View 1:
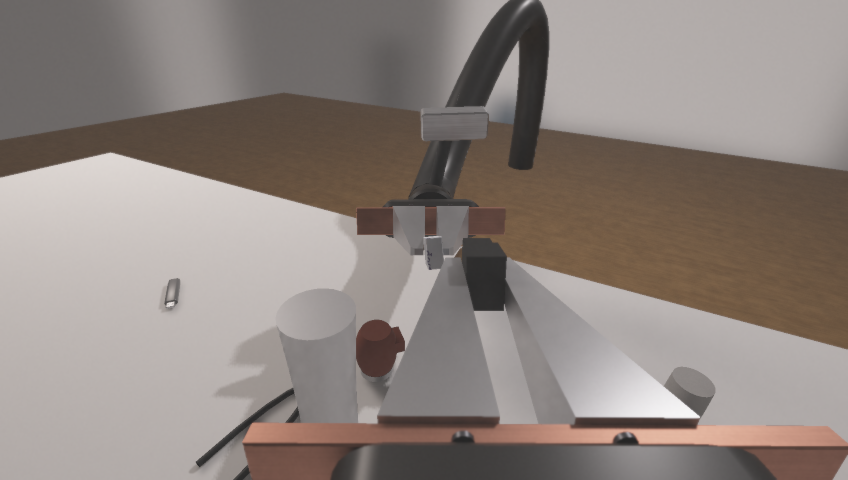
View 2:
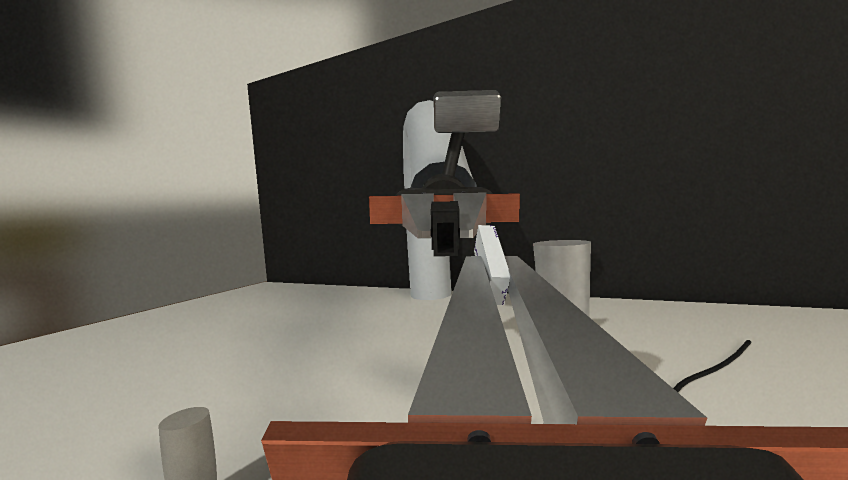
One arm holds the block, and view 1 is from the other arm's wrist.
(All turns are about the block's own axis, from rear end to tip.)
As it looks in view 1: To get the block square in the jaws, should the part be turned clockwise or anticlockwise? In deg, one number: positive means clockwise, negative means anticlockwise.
6
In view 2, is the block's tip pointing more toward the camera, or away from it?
Away
